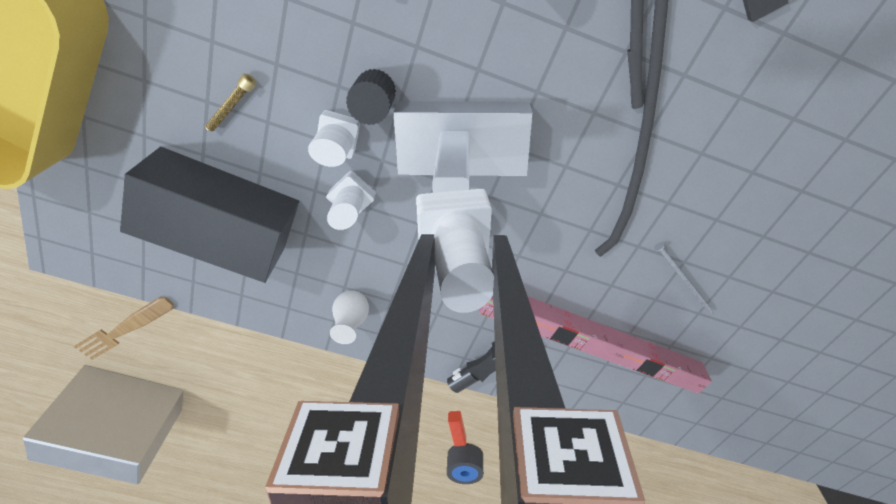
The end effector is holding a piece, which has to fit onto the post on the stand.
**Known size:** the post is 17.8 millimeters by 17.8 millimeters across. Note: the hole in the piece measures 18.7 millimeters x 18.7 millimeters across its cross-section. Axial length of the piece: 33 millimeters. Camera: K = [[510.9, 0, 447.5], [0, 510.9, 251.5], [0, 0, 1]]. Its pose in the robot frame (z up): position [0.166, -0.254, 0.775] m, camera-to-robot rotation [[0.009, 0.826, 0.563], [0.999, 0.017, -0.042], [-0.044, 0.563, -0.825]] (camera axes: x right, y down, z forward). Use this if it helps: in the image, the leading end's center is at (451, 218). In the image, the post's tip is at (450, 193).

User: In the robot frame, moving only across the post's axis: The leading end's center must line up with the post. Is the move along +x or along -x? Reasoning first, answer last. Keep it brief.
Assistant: Move right ≈ -0.9 mm, along [0.08, 1.00, 0.00]
Move farther from the camera ≈ 28.8 mm, along [1.00, -0.08, 0.00]
x: -0.9 × 0.08 + 28.8 × 1.0 = 28.7 mm
Answer: +x
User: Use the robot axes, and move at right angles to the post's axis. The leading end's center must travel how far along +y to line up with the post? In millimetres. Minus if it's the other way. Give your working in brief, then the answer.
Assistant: Move right ≈ -0.9 mm, along [0.08, 1.00, 0.00]
Move farther from the camera ≈ 28.8 mm, along [1.00, -0.08, 0.00]
y: -0.9 × 1.0 + 28.8 × -0.08 = -3.2 mm
Answer: -3.2
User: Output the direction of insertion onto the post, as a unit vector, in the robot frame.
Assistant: [0.00, 0.00, -1.00]
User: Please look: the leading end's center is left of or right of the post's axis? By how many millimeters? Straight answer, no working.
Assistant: Right, 0.9 mm
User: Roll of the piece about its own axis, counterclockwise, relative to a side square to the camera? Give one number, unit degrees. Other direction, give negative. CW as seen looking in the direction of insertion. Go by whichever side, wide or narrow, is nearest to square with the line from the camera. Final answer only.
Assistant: -11
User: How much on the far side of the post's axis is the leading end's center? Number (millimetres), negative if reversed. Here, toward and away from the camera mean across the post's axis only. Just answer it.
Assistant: -28.8
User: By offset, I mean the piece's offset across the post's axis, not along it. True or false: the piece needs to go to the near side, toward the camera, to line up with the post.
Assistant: False
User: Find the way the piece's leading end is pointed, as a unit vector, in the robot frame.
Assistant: [-0.16, -0.19, -0.97]
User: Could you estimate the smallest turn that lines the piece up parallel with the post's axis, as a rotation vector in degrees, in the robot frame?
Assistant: [11, -9, 0]
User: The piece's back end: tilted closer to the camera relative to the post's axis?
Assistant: No
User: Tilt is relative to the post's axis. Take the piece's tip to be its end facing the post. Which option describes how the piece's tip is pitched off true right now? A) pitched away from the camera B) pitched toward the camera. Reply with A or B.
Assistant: B
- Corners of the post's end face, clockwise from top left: (432, 177), (469, 177), (468, 209), (433, 209)
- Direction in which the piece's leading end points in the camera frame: [-0.15, -0.68, 0.72]
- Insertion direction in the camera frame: [0.04, -0.56, 0.83]
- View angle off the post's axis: 28°
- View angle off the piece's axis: 40°
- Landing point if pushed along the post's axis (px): (457, 138)
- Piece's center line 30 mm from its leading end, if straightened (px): (447, 269)
